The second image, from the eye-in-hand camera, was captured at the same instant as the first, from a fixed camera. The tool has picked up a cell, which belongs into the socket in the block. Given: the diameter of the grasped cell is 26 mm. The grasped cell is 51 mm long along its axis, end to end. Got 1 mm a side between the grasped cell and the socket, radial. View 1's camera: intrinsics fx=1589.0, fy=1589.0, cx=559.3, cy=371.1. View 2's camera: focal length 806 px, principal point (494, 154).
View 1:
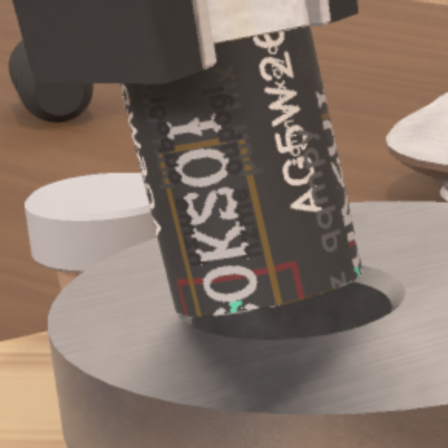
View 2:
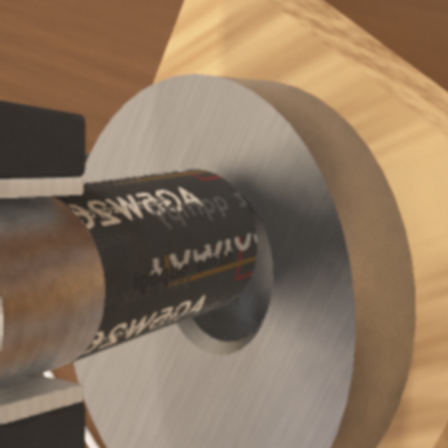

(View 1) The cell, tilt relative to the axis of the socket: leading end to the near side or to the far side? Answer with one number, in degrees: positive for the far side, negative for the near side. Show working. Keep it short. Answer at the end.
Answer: If it were straight, the cell would be seen about 70° from end-on
It's seen about 81° from end-on
Its back end leans 81 - 70 = 11° to the far side, so its leading end points to the near side
=> -11
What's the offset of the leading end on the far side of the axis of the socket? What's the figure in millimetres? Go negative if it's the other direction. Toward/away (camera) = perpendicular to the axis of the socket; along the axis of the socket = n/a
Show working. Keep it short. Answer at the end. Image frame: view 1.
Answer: View 1: leading end at (270, 292), socket at (291, 297)
View 2: leading end at (199, 238), socket at (213, 268)
Let g be the gap along the axis, d the offset away from view 1's camera, and s the offset to the right in view 1
s ≈ -2.8 mm
In view 1 it looks 0.9 mm out along the axis: 0.94 g + 0.34 d = 0.9
In view 2 it looks -5.8 mm across the axis (down is positive): 0.92 d + 0.39 s = -5.8
Solving: g = 2.8 mm, d = -5.1 mm
=> -5.1
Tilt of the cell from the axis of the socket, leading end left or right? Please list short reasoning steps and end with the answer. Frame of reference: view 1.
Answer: Leading end at (270, 292)
30 mm back along its center line: (220, 74)
If it were straight, that would be at (251, 75)
The difference has a component of 31.9 px left
At about 7.75 px/mm, that's 31.9 / 7.75 = 4.1 mm
Its back end leans asin(4.1 / 30) = 8° that way, so its leading end points right
=> right
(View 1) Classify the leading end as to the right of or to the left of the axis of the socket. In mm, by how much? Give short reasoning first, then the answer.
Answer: Leading end at (270, 292), socket at (291, 297)
Gap along the axis ≈ 2.8 mm
Pushed straight in, it lands at (272, 311)
Its miss has a component of 20.5 px left
Scale that way ≈ 7.27 px/mm
Offset = 20.5 / 7.27 = 2.8 mm
=> 2.8 mm left
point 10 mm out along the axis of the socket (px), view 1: (286, 229)
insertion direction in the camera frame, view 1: [0.01, 0.92, 0.39]
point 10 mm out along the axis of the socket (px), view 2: (166, 275)
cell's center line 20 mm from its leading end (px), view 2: (113, 260)
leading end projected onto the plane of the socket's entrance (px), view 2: (212, 237)
